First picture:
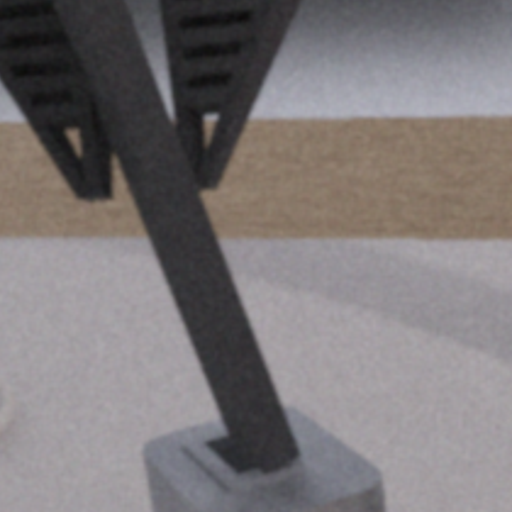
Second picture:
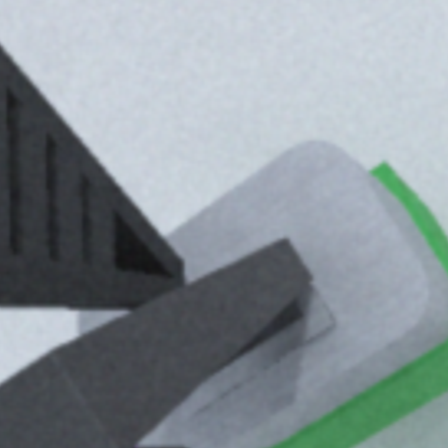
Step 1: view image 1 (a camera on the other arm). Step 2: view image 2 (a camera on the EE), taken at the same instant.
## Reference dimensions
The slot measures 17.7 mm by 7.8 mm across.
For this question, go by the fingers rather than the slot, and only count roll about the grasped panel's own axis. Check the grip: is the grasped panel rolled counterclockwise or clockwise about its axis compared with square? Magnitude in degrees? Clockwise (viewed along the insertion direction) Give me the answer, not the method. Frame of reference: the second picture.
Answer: counterclockwise, 29.9 degrees

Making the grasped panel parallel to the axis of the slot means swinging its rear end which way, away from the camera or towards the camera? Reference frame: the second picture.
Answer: away

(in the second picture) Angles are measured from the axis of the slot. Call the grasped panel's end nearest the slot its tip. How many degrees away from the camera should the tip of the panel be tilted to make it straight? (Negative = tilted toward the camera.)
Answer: -9.0°

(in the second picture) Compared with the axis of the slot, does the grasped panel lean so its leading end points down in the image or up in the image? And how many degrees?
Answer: up, 9.0 degrees
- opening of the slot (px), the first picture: (241, 451)
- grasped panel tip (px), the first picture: (266, 449)
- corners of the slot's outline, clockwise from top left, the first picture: (202, 442), (243, 430), (281, 461), (238, 474)
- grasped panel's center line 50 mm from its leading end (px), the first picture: (161, 186)
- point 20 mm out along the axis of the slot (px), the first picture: (224, 342)
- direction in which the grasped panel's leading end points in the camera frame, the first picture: [0.30, 0.89, 0.35]
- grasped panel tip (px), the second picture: (248, 291)
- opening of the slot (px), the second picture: (236, 327)
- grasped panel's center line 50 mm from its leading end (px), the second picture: (159, 351)
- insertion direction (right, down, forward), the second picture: [0.34, -0.02, 0.94]
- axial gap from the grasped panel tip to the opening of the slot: 1.0 mm
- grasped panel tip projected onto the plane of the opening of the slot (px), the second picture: (250, 291)
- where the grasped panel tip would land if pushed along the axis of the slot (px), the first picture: (266, 454)

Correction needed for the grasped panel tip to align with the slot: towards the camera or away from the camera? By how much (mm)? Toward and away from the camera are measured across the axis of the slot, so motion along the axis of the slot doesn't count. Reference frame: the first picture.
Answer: away, 3.2 mm

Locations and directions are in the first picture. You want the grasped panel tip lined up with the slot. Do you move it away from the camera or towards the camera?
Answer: away

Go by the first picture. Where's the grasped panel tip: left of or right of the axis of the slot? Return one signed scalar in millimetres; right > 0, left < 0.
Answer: 4.2

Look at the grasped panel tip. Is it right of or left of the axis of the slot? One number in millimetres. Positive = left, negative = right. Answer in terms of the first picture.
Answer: -4.2
